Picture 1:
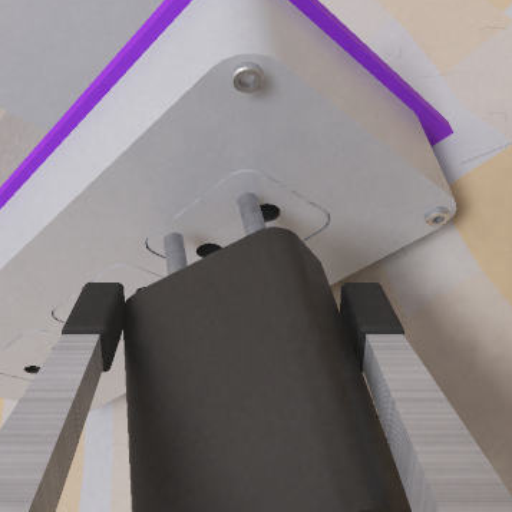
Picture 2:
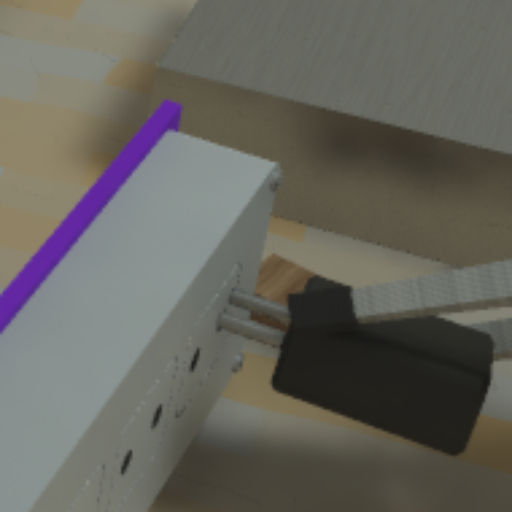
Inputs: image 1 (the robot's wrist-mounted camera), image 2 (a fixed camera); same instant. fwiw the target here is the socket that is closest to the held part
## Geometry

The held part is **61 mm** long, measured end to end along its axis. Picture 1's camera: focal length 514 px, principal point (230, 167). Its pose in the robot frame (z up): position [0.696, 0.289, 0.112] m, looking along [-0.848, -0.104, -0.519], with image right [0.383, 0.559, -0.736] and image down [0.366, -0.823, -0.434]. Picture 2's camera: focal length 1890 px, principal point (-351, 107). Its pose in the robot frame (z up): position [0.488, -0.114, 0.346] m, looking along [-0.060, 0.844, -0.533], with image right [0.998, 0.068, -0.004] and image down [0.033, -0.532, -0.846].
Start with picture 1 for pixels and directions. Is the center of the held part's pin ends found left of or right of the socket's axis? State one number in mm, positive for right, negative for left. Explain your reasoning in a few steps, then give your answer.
Tip at (209, 218), socket at (236, 233)
Gap along the axis ≈ 1.7 mm
Pushed straight in, it lands at (209, 211)
Its miss has a component of 26.6 px left
Scale that way ≈ 4.45 px/mm
Offset = 26.6 / 4.45 = 6.0 mm
Answer: -6.0
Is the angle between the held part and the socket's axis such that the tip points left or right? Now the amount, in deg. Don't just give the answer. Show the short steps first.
Tip at (209, 218)
50 mm back along its center line: (261, 475)
If it were straight, that would be at (216, 484)
The difference has a component of 46.1 px right
At about 6.68 px/mm, that's 46.1 / 6.68 = 6.9 mm
Its back end leans asin(6.9 / 50) = 8° that way, so its tip points left
Answer: 8 degrees left
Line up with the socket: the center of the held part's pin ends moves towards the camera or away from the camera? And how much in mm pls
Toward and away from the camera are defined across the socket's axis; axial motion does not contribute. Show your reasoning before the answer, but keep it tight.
Picture 1: tip at (209, 218), socket at (236, 233)
Picture 2: tip at (224, 306), socket at (208, 340)
Let g be the gap along the axis, d the offset away from picture 1's camera, and s the offset to the right in picture 1
s ≈ -6.0 mm
In picture 1 it looks -3.6 mm out along the axis: 0.81 g + 0.58 d + 0.02 s = -3.6
In picture 2 it looks -9.2 mm across the axis (down is positive): 0.99 d + 0.14 s = -9.2
Solving: g = 1.8 mm, d = -8.4 mm
Answer: 8.4 mm away
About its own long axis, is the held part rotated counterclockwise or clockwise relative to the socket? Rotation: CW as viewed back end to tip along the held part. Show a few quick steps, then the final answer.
Across its tip, its midline runs from (165, 241) to (255, 193)
Matched to the socket, that would run from (176, 247) to (245, 186)
So it's rolled about 18° clockwise
Answer: clockwise
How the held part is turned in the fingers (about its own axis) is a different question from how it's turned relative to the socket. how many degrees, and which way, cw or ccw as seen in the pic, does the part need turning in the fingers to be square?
30° cw
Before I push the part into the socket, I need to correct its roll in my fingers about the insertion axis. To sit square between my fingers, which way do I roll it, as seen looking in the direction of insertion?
Clockwise
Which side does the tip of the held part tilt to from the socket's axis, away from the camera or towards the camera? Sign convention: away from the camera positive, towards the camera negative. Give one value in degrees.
1
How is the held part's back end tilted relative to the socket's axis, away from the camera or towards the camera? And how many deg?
1 degree towards
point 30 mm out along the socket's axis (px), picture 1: (245, 361)
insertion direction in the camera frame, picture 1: [-0.05, -0.73, 0.68]
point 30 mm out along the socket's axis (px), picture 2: (327, 383)
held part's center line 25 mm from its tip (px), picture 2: (325, 342)
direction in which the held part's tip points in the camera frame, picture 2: [-0.88, -0.31, 0.35]
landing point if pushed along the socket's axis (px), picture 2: (217, 304)
